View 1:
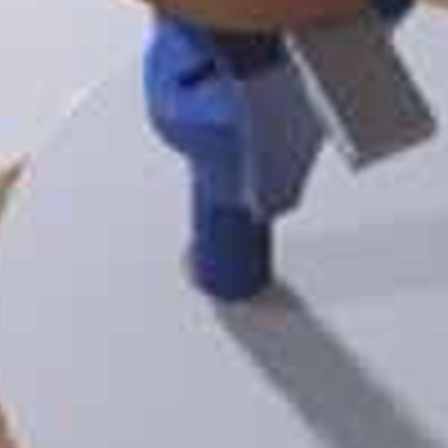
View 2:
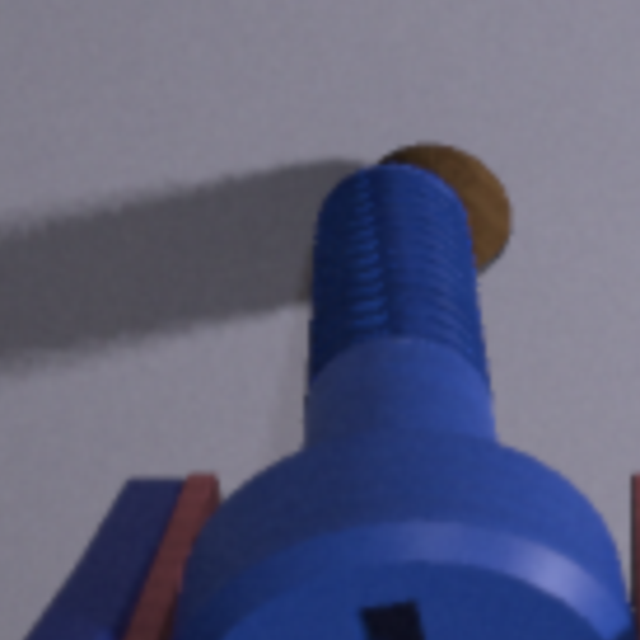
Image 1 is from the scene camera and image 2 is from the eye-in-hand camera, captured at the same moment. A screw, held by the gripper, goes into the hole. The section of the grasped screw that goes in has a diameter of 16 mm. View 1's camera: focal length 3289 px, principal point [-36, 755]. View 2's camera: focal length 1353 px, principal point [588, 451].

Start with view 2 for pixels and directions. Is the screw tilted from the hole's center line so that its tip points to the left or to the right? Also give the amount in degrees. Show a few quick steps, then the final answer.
Tip at [392, 231]
50 mm back along its center line: [404, 551]
If it were straight, that would be at [312, 555]
The difference has a component of 89.5 px to the right
At about 13.9 px/mm, that's 89.5 / 13.9 = 6.4 mm
Its rear end leans asin(6.4 / 50) = 7° that way, so its tip points to the left
Answer: 7 degrees left
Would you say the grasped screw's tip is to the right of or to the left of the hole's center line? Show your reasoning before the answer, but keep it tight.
Tip at [392, 231], hole at [433, 217]
Gap along the axis ≈ 3.3 mm
Pushed straight in, it lands at [396, 216]
Its miss has a component of 37.0 px to the left
Scale that way ≈ 9.72 px/mm
Offset = 37.0 / 9.72 = 3.8 mm
Answer: left
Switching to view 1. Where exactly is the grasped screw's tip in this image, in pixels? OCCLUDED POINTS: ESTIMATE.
[233, 271]
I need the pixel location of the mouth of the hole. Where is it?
[224, 263]
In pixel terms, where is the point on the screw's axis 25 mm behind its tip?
[231, 197]
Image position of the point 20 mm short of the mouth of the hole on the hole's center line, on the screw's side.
[228, 214]
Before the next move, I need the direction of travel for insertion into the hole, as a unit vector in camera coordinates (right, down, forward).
[0.03, 0.32, 0.95]
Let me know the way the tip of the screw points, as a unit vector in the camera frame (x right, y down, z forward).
[0.09, 0.43, 0.90]
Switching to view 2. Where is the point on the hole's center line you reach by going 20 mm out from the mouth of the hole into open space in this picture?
[413, 317]
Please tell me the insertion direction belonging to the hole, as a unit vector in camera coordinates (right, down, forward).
[0.00, -0.60, 0.80]
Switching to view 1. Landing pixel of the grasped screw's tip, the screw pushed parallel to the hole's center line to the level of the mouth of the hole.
[232, 279]
